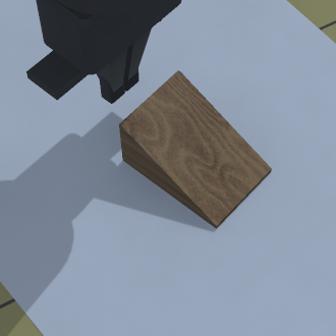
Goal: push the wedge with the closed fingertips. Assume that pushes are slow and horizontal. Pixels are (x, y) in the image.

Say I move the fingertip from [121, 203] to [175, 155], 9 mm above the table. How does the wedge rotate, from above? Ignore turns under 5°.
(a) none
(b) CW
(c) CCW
a
